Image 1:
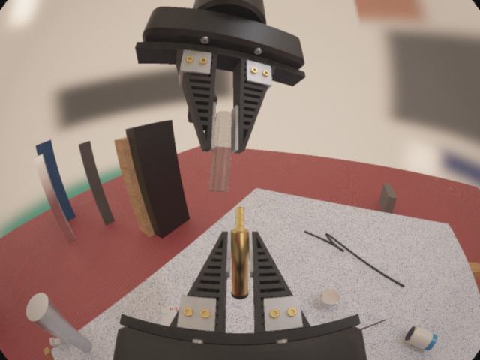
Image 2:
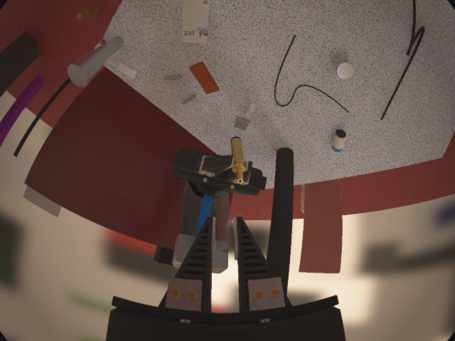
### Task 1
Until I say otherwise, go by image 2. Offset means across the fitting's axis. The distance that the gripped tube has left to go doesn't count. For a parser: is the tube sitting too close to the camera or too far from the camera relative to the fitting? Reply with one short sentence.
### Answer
It is too far from the camera.
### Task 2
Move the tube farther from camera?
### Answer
No
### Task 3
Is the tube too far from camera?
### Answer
Yes
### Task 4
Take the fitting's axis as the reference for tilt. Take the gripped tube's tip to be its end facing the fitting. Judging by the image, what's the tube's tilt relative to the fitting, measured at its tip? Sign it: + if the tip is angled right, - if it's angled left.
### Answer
-4°
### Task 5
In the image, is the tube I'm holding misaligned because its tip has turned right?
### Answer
No
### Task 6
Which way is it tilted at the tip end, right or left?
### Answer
left
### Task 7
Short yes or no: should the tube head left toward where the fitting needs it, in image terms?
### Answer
No
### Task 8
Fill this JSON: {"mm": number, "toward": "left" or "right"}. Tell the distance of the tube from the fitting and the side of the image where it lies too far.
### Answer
{"mm": 15, "toward": "left"}
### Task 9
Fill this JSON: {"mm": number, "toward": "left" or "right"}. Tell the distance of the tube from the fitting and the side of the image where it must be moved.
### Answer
{"mm": 15, "toward": "right"}
